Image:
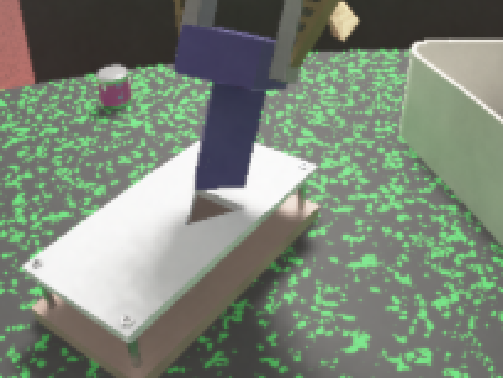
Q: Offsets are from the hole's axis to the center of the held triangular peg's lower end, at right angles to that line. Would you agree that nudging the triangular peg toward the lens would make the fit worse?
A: No
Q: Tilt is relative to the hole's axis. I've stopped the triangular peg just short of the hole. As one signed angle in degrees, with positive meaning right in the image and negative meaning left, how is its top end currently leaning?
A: 14°
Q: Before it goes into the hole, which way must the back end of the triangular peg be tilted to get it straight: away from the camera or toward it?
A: The back end must be tilted 17° toward the camera.
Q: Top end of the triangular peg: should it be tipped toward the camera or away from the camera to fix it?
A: toward
